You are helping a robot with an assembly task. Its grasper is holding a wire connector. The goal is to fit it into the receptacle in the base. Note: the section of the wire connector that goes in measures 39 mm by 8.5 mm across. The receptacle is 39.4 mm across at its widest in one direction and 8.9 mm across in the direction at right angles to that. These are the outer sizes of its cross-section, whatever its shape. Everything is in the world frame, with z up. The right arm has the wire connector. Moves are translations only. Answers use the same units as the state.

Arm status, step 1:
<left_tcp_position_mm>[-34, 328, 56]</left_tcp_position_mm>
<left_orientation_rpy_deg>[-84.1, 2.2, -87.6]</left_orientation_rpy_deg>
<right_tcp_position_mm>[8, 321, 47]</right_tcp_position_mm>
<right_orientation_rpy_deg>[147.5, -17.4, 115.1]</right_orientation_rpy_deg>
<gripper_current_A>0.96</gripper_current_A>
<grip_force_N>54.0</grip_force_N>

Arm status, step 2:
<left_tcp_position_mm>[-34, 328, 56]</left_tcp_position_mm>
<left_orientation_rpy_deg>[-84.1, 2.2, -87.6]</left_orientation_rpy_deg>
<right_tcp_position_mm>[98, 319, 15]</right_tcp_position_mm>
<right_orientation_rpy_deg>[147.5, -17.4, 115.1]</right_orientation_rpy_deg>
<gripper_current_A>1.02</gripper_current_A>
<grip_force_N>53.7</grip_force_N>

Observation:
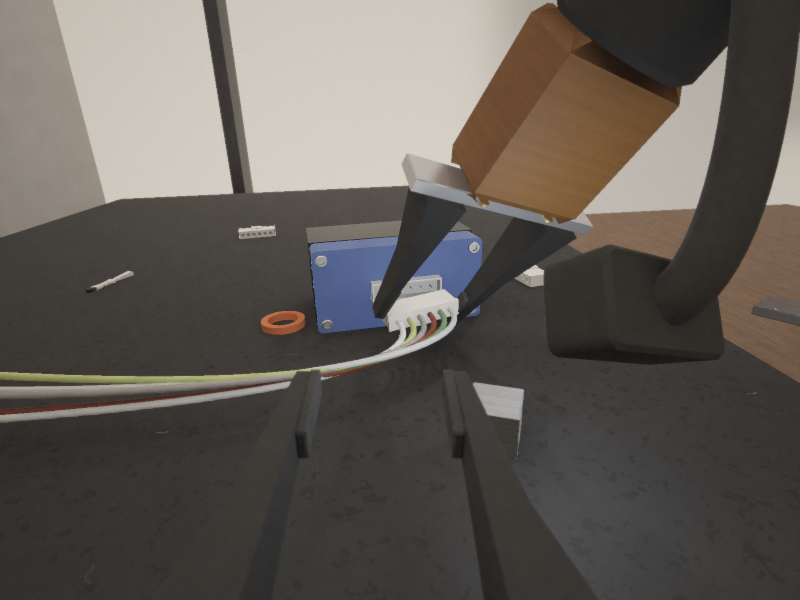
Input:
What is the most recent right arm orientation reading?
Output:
[147.5, -17.4, 115.1]
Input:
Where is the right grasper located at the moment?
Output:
[98, 319, 15]
